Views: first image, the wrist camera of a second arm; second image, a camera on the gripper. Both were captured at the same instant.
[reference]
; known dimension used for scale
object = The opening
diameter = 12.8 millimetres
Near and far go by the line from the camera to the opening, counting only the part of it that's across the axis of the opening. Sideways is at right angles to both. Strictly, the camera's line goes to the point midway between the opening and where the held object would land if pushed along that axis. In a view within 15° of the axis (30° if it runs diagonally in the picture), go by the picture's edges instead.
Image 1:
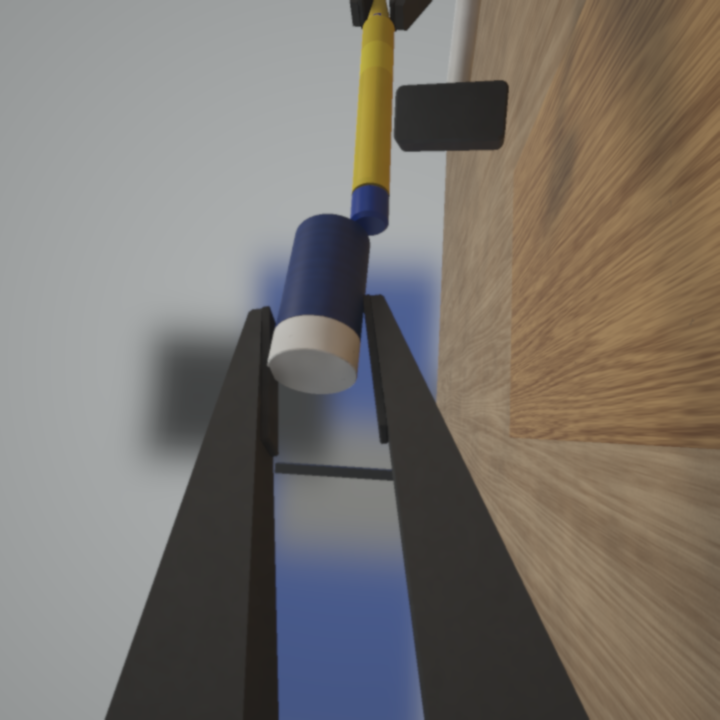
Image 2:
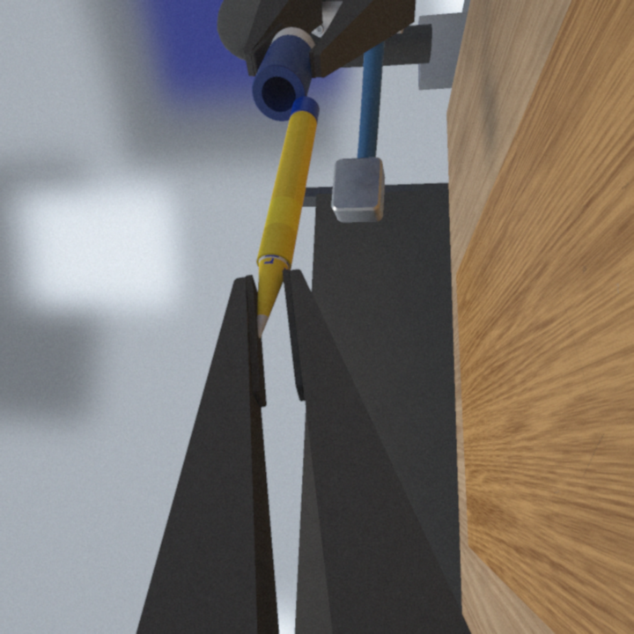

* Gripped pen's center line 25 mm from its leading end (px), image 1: (372, 152)
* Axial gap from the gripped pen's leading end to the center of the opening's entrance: 0.8 mm
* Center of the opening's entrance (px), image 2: (278, 94)
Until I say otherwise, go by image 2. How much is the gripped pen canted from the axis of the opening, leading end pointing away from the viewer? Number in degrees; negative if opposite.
-9.0
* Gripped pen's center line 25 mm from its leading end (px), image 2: (297, 151)
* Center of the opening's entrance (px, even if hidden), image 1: (332, 241)
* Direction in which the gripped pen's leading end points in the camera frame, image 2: [0.11, -0.85, 0.52]
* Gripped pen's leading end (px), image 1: (369, 226)
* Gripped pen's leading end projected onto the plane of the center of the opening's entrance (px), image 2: (306, 106)
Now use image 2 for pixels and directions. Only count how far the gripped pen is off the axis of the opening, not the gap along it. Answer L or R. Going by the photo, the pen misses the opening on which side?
R
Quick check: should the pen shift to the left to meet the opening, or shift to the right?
It should shift to the left.
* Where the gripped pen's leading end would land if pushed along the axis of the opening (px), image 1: (368, 228)
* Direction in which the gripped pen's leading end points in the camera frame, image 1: [-0.05, 0.92, -0.38]
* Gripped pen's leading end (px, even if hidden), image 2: (306, 107)
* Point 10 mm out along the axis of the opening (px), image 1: (336, 215)
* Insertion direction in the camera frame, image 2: [0.10, -0.75, 0.65]
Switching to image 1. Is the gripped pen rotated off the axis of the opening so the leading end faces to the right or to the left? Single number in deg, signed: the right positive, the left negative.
3.1
